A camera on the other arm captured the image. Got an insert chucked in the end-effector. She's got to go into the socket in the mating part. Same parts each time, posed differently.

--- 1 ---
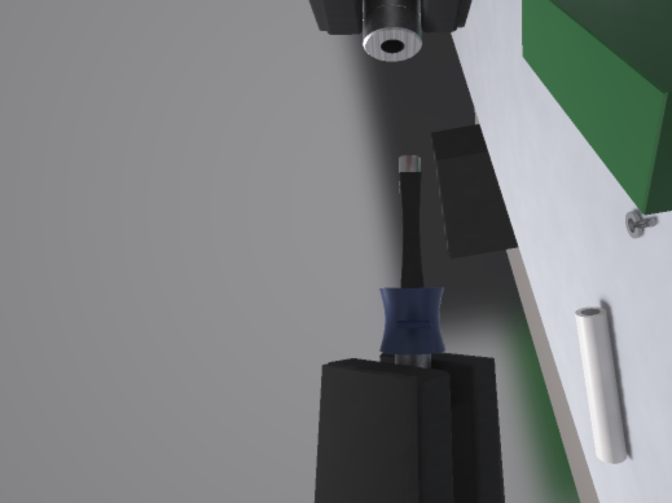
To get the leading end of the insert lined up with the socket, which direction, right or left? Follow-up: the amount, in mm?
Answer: 3 mm left

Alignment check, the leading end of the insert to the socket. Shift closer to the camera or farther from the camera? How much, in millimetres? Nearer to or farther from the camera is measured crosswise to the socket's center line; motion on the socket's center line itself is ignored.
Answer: 0 mm

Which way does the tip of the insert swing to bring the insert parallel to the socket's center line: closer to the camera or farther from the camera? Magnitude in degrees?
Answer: 4° farther

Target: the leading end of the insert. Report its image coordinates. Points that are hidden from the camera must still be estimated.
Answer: [409, 157]

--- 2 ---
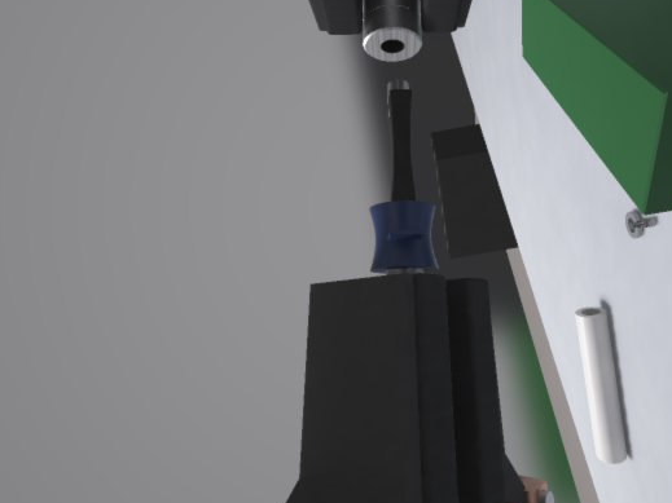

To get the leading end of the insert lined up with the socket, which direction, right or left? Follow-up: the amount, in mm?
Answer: 1 mm left

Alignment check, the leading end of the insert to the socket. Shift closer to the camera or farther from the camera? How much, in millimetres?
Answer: 3 mm farther

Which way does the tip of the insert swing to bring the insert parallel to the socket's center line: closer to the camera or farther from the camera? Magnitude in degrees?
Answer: 0°

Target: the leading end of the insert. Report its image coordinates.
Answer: [398, 84]

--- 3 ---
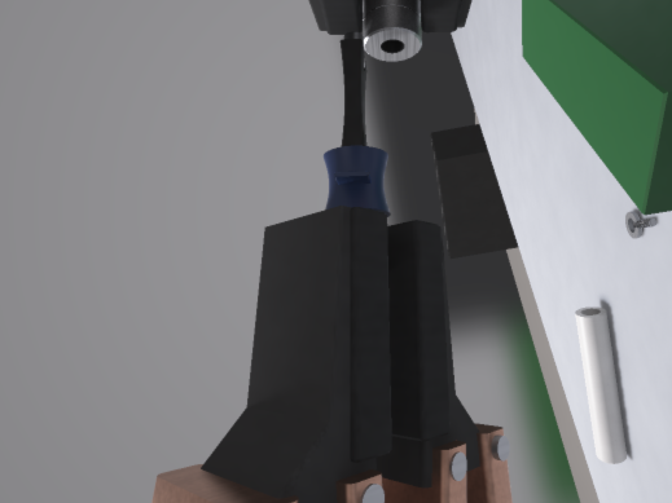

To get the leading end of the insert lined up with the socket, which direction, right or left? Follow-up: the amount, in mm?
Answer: 9 mm right

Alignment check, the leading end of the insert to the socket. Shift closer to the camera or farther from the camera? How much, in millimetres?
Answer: 4 mm farther

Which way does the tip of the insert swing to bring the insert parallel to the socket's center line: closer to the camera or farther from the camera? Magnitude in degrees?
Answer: 1° farther

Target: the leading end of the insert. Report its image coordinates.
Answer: [353, 37]
